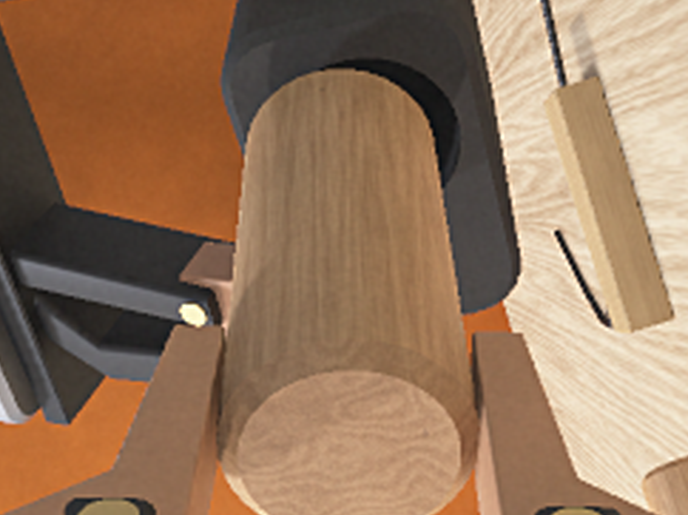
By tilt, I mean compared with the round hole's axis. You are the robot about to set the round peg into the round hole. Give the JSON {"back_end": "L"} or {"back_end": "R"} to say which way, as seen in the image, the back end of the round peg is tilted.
{"back_end": "R"}
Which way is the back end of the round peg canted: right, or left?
It's canted right.
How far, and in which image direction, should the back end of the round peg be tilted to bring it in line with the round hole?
2° to the left
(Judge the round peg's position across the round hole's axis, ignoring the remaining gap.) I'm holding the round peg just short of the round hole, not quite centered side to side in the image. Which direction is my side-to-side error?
Leftward.
